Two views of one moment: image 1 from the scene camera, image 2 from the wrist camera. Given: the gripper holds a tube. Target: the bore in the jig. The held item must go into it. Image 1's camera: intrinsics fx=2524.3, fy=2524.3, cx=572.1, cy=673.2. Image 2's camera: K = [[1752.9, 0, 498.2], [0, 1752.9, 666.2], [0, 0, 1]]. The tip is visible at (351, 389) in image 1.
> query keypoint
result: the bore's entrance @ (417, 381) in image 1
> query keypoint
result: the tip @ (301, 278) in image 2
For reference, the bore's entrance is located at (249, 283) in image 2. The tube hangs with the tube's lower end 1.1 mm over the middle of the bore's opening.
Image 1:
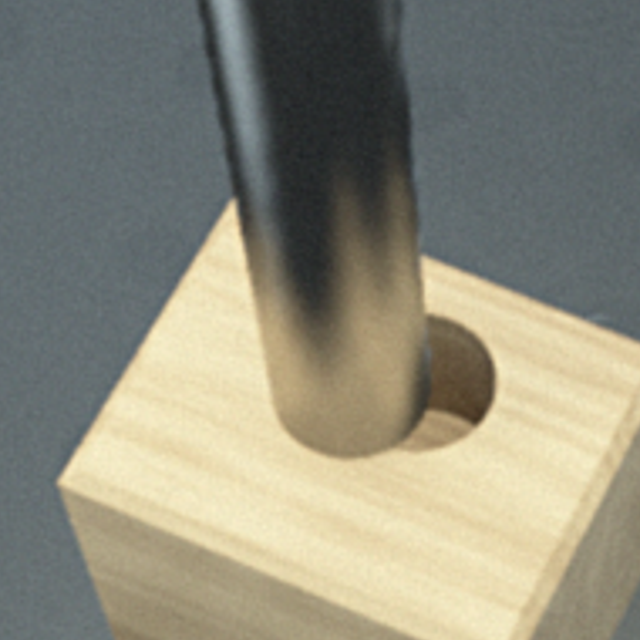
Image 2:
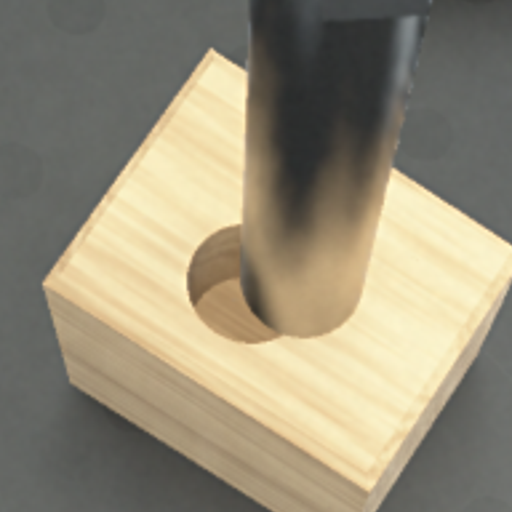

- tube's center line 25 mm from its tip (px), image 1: (335, 267)
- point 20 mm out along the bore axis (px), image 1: (409, 286)
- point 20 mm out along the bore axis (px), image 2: (252, 232)
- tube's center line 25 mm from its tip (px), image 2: (310, 213)
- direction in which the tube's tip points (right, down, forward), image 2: [-0.16, 0.13, 0.98]
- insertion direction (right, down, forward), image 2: [-0.16, 0.13, 0.98]
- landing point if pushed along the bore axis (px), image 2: (301, 281)
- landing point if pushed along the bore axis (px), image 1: (351, 393)

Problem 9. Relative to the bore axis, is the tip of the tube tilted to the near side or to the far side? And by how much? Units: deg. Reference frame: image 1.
0 deg

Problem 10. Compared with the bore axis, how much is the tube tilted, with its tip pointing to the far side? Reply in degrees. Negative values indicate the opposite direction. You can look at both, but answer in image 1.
0

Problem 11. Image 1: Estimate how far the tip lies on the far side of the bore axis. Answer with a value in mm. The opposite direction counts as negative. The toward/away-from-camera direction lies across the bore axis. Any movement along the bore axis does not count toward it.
-0.7

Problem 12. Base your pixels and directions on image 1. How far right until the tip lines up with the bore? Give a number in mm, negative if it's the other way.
+7.6

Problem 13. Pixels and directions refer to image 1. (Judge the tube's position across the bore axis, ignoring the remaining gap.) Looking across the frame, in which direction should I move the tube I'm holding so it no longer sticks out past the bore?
To the right.

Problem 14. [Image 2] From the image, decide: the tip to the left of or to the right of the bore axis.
right

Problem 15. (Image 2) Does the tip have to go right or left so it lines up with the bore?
left
